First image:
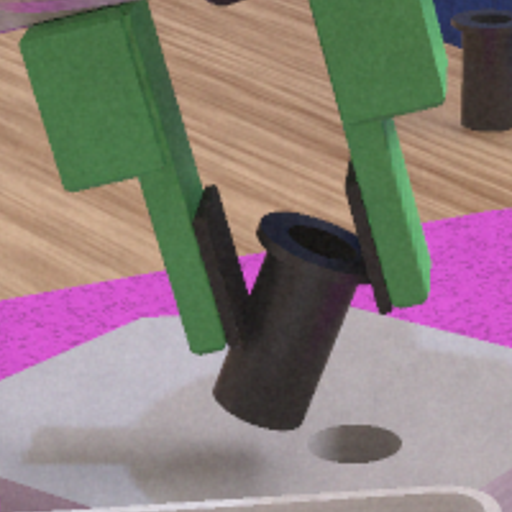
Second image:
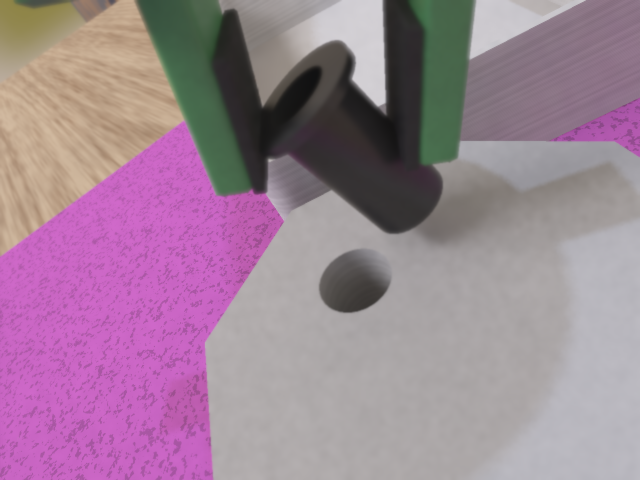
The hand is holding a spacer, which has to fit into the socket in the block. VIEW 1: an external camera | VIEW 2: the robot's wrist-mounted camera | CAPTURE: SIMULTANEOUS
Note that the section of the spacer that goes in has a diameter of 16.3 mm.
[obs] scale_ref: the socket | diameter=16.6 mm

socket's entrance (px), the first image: (354, 443)
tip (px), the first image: (258, 405)
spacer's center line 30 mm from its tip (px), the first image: (319, 250)
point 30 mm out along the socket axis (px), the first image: (353, 281)
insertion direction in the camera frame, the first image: [-0.02, 0.95, 0.31]
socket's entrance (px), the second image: (354, 279)
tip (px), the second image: (407, 199)
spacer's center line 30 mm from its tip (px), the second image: (302, 101)
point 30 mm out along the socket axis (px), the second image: (295, 178)
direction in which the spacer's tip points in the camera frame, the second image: [0.68, 0.48, 0.55]
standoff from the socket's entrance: 0.0103 m
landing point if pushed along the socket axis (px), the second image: (418, 231)
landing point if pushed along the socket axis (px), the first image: (258, 460)

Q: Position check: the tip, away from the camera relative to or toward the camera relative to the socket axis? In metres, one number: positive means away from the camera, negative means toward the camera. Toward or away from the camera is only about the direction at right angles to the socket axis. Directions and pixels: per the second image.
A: 0.0049

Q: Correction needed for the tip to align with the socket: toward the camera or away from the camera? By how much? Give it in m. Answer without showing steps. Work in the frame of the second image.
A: toward, 0.0049 m

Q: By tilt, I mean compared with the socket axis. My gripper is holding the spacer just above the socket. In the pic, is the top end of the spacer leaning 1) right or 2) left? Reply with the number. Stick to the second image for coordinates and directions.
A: 2

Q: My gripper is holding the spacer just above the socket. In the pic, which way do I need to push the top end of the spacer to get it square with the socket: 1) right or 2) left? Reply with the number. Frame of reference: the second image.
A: 1
